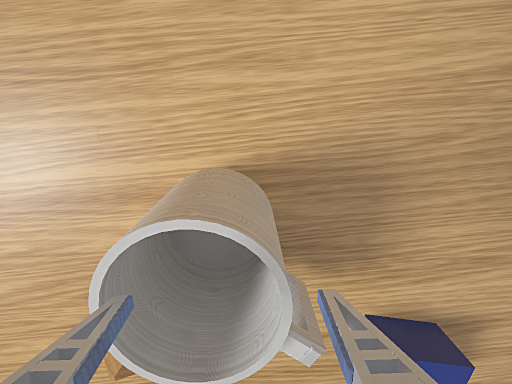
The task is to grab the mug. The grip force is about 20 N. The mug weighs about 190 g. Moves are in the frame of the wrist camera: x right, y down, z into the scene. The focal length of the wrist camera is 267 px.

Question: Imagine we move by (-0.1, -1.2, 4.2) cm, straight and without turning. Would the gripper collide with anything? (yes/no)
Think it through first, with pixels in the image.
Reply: Path of the gripper's tip: (226, 297) to (233, 240)
Height above the table: 8.6 cm to 4.2 cm
After 1.9 cm, a finger hits the mug at (99, 292).
Answer: yes
